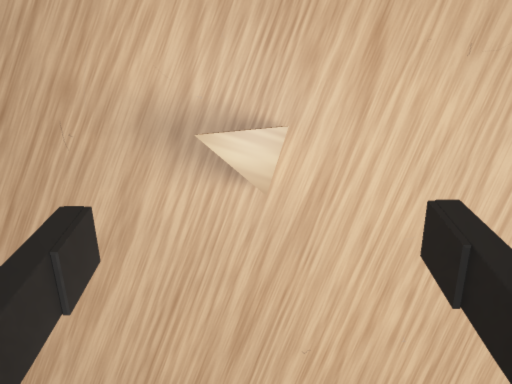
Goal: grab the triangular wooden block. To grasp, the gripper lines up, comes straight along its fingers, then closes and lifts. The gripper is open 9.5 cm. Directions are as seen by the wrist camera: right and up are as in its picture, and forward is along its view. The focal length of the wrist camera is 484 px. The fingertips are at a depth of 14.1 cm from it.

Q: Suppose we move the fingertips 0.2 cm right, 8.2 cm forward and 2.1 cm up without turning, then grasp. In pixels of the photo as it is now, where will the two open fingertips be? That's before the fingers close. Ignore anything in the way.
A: [159, 174] and [366, 170]

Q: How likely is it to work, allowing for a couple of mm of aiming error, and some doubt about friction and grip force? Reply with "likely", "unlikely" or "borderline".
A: borderline
